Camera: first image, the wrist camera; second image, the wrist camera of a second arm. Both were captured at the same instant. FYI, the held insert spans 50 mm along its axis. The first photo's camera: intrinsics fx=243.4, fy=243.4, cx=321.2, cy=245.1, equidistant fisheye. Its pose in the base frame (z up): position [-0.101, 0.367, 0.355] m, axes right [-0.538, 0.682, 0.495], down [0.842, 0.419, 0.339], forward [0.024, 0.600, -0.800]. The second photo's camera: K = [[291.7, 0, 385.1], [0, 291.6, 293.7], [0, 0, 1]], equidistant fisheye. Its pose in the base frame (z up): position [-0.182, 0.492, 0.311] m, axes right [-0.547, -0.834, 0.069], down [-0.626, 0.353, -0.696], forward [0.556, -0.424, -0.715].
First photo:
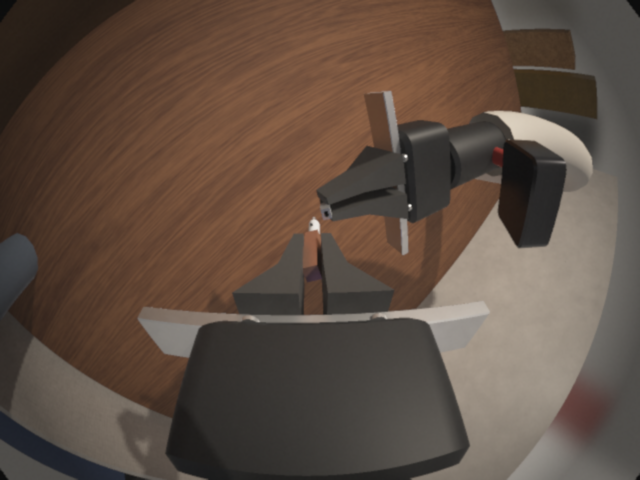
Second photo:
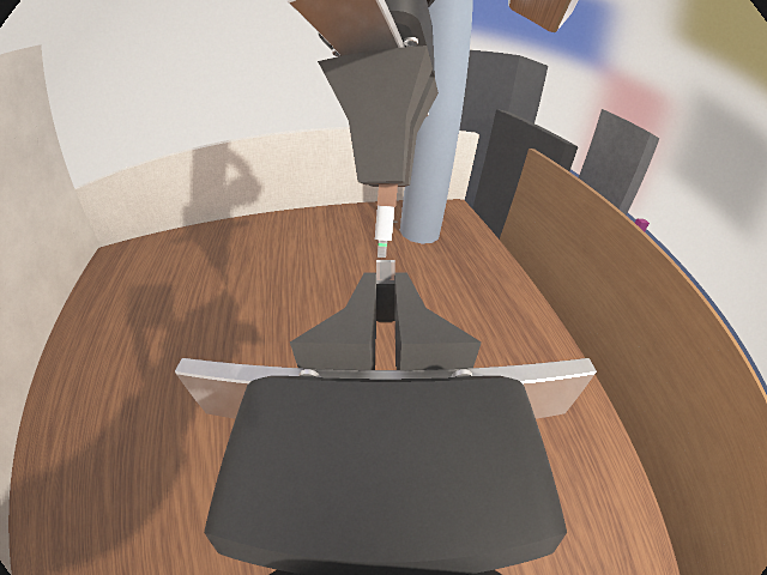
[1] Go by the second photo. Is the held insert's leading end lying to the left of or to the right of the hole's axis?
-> Left

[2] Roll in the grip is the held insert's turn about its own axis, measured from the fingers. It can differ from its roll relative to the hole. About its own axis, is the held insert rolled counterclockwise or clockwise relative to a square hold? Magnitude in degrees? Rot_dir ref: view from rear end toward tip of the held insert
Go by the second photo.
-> Unclear from this view: somewhere between 2° clockwise and 35° counterclockwise. I'd look again from closer, or from another side.

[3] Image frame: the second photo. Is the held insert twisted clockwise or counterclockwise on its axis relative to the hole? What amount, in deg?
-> Can't tell exactly from this view: somewhere between 13° clockwise and 23° counterclockwise. A closer look or another angle would help.

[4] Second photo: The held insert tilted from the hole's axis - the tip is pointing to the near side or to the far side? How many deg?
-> 1° to the near side

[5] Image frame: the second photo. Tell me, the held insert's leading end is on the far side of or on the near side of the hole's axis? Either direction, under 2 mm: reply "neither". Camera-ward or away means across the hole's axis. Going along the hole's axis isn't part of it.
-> Far side

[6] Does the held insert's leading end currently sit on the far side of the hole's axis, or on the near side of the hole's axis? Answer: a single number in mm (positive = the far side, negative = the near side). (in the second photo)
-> 7.2

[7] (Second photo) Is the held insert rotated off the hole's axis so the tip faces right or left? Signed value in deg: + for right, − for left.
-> -5

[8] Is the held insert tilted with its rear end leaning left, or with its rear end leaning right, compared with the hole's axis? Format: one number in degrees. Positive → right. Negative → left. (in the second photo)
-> 5

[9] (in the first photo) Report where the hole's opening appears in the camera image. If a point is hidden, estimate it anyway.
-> [326, 214]

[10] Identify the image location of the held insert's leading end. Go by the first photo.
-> [314, 219]

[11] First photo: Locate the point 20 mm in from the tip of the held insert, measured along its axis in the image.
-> [313, 236]

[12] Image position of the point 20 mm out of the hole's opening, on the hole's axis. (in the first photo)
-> [328, 233]

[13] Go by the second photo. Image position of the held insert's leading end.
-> [381, 257]

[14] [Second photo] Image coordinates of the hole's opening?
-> [385, 261]

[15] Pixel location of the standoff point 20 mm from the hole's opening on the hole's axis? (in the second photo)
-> [385, 207]

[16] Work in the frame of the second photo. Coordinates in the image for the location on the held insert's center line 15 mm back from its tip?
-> [384, 219]

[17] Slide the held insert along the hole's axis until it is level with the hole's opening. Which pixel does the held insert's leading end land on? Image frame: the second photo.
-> [381, 258]

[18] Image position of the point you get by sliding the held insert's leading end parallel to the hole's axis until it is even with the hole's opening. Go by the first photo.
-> [314, 219]

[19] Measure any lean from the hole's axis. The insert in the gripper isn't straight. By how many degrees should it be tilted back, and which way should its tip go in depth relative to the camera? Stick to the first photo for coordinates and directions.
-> 5°, tip toward the camera

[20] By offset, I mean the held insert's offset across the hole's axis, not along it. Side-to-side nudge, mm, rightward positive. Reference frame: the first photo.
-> 6.8 mm

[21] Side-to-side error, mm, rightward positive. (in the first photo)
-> -6.8 mm
